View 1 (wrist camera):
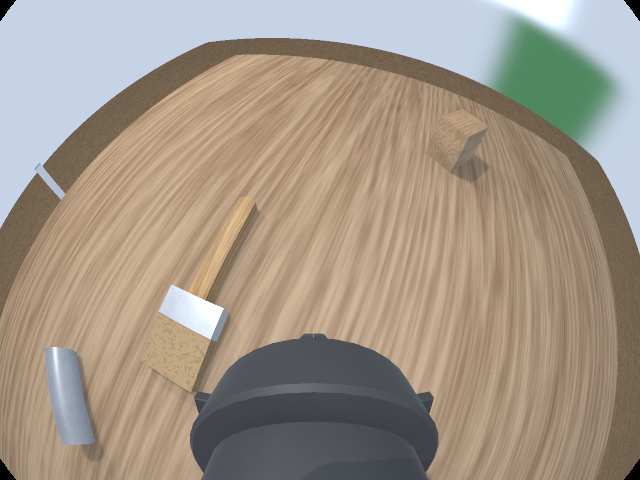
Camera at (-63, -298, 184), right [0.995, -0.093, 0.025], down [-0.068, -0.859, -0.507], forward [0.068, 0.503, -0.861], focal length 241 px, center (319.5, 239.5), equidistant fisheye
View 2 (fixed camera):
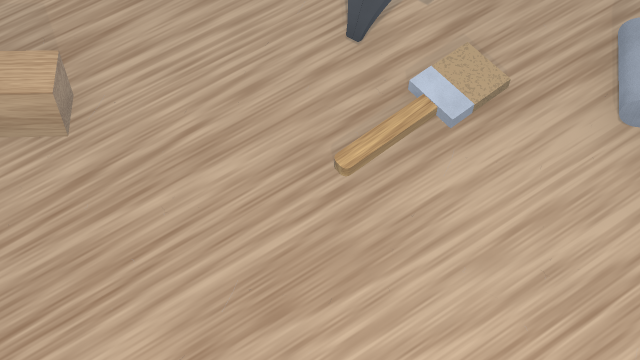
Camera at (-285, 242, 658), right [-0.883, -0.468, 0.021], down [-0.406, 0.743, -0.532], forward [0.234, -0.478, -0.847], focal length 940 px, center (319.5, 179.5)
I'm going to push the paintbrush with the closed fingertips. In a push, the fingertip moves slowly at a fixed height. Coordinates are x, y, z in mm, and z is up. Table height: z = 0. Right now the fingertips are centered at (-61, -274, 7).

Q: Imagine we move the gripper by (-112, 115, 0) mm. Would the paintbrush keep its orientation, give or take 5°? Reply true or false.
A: false

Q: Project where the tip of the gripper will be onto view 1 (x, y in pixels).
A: (192, 218)

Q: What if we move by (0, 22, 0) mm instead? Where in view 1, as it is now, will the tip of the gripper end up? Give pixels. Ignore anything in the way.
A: (311, 307)
